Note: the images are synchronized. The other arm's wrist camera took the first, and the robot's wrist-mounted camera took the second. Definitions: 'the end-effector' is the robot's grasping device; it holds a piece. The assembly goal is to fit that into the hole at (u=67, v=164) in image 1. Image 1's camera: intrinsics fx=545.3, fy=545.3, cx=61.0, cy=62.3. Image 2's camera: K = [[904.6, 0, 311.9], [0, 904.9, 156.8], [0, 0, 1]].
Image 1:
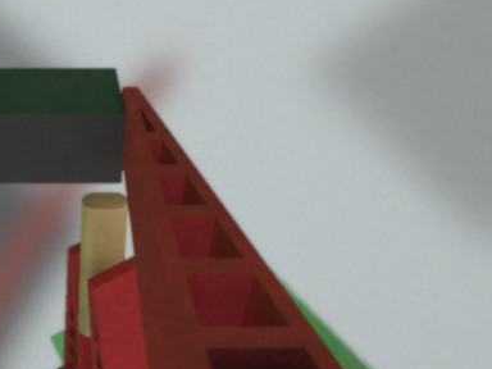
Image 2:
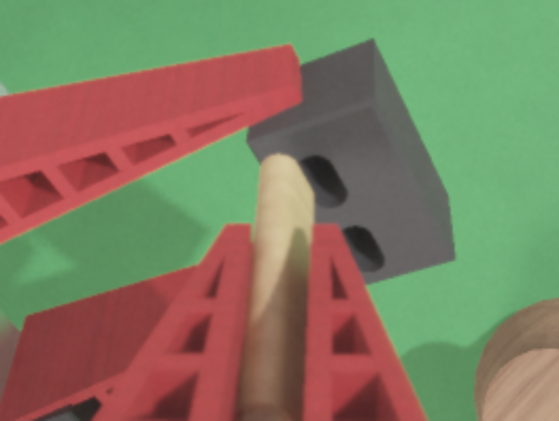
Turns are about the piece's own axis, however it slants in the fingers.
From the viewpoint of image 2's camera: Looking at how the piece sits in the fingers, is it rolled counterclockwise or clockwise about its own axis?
Counterclockwise

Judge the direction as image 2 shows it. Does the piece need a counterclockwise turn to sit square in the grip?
No

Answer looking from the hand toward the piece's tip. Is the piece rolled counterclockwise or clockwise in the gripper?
Counterclockwise
